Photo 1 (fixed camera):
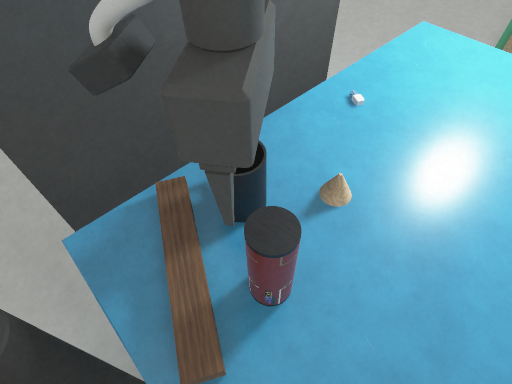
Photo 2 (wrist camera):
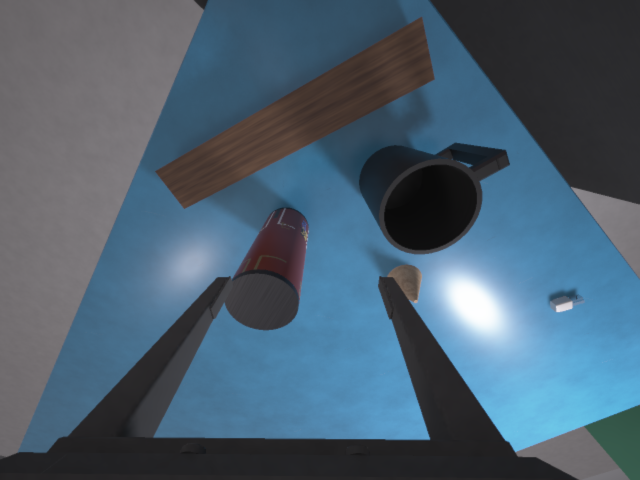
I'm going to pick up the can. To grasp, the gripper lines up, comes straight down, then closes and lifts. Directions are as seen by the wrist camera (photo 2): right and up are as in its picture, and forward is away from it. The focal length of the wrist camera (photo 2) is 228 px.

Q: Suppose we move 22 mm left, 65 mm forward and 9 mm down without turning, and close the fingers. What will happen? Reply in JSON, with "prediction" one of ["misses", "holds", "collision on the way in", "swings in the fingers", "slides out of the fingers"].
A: {"prediction": "holds"}

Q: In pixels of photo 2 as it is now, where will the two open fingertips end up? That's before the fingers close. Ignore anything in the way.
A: (236, 277) and (333, 277)

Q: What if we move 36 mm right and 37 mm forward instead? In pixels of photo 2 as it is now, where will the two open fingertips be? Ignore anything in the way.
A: (301, 271) and (415, 271)

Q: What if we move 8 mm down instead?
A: (232, 295) and (378, 295)
